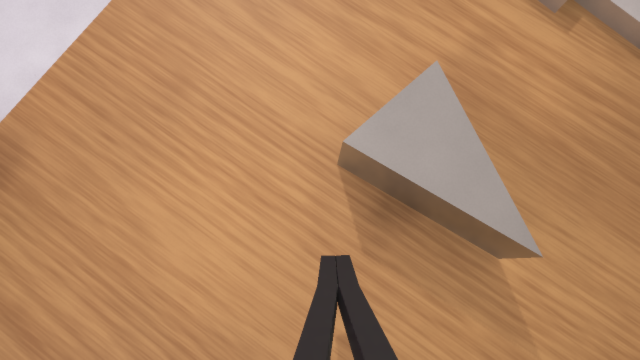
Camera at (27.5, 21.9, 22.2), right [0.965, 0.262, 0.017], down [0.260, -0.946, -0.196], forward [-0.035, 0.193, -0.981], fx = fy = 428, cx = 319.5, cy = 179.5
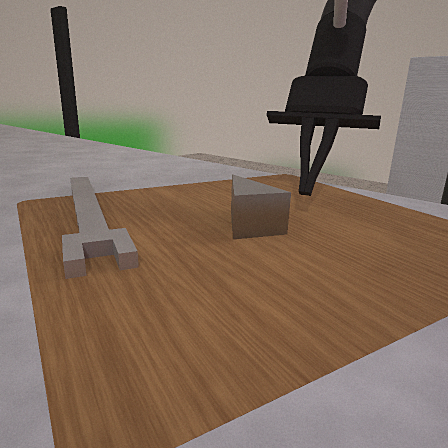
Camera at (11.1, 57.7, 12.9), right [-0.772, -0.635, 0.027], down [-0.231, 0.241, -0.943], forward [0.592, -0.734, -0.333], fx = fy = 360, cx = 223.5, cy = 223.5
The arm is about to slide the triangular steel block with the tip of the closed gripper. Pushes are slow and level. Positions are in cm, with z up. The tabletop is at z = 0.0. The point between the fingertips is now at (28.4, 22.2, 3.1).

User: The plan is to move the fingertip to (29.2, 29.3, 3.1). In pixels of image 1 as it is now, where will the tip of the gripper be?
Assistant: (388, 120)

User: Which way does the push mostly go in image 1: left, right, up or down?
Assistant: up

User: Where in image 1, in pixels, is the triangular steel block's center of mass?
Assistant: (426, 161)

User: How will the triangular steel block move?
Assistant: It slides, and turns clockwise by about 35° (seen from above).
